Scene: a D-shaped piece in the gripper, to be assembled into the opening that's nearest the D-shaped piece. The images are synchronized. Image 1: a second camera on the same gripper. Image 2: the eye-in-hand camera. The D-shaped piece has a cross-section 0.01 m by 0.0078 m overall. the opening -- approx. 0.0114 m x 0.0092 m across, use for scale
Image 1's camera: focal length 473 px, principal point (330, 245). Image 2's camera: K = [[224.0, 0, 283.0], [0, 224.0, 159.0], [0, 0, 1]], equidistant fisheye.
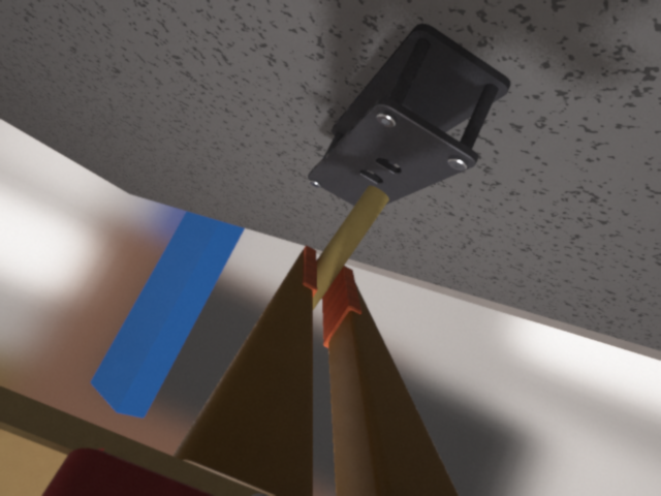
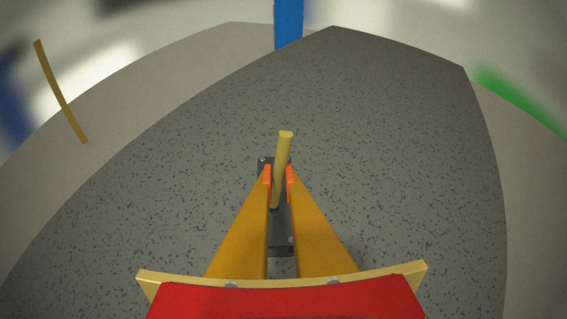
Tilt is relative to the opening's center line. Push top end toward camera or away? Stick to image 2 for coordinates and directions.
toward

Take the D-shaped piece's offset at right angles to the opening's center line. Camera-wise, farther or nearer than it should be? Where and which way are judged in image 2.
Nearer

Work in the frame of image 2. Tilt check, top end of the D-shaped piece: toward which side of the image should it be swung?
Left

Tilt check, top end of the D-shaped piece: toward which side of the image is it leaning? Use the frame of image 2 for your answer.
Right
